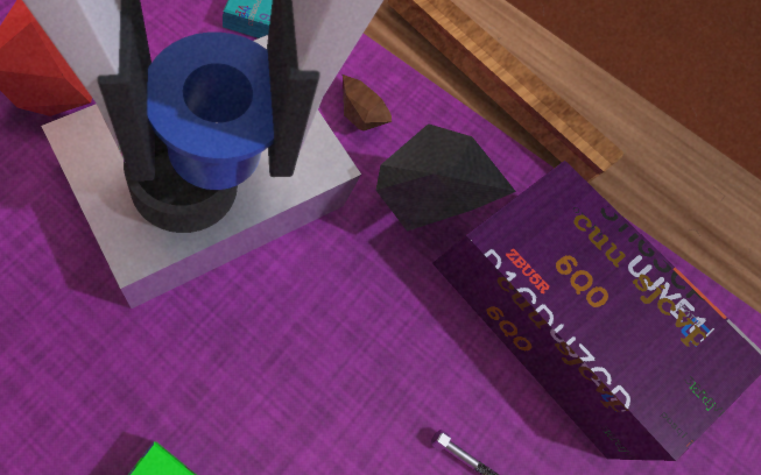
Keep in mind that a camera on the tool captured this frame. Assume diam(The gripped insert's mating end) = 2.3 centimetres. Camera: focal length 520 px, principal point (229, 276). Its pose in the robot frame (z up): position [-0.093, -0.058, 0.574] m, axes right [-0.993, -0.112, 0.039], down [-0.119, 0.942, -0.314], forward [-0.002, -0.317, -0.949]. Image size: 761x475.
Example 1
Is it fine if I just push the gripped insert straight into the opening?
No. Move the gripped insert 8.4 mm to the left. Then guide it straight in.
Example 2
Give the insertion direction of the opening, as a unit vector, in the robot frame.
[0.00, 0.00, -1.00]
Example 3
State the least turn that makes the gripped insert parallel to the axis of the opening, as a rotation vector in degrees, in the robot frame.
[0, 1, 0]
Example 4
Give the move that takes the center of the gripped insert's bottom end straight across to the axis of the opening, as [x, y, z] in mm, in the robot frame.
[8.4, 0.8, 0.0]
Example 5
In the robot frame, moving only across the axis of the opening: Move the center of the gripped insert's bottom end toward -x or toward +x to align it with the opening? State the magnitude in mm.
8.4 mm +x
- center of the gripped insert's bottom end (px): (214, 147)
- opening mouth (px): (181, 162)
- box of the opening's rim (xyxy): [133, 121, 229, 205]
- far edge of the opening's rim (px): (180, 121)
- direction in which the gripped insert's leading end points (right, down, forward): [-0.06, 0.31, 0.95]
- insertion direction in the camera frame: [-0.04, 0.31, 0.95]
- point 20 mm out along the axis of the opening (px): (177, 114)
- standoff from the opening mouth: 7.3 mm
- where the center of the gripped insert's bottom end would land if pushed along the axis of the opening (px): (214, 163)
